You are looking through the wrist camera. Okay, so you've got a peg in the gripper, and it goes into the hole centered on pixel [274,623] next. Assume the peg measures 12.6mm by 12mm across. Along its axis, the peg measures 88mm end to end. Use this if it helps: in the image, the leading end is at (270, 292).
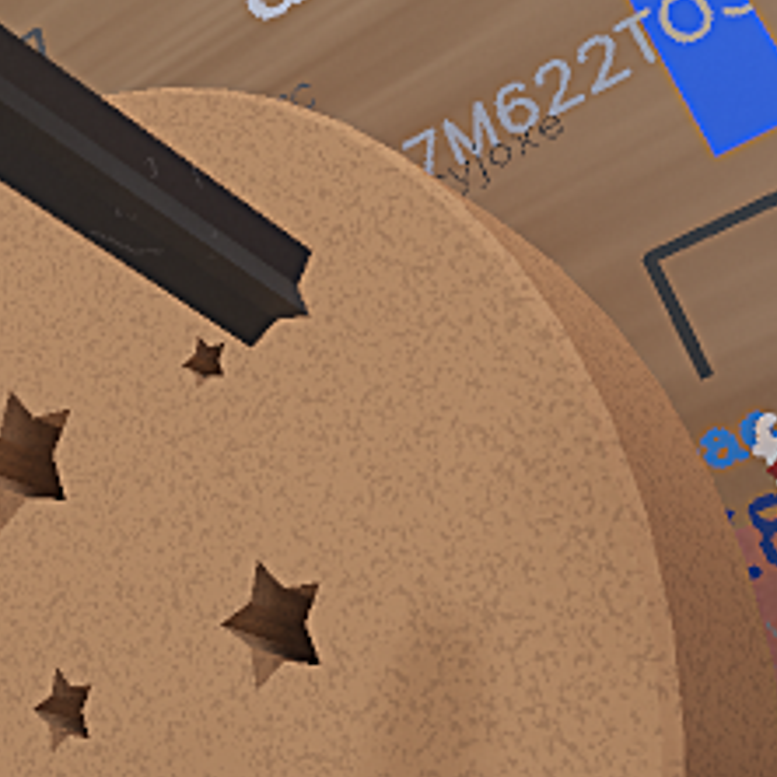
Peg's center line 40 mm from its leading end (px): (21, 119)
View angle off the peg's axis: 46°
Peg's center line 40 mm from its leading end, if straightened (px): (31, 165)
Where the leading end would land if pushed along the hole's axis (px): (459, 393)

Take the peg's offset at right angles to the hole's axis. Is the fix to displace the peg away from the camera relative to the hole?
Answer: Yes

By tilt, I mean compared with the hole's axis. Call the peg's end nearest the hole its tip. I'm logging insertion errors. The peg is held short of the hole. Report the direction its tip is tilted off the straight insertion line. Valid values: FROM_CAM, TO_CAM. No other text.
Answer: TO_CAM

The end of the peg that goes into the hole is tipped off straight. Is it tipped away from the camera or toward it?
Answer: toward

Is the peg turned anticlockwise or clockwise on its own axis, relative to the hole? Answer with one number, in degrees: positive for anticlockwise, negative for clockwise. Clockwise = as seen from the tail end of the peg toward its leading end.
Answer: 2

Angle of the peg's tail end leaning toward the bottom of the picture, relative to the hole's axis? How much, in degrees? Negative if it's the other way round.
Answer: -6

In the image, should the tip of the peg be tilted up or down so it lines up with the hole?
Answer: up

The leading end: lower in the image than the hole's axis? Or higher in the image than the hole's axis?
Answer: Higher

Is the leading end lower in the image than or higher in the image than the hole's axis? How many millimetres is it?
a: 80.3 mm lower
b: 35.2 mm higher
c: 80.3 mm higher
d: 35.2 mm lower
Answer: b
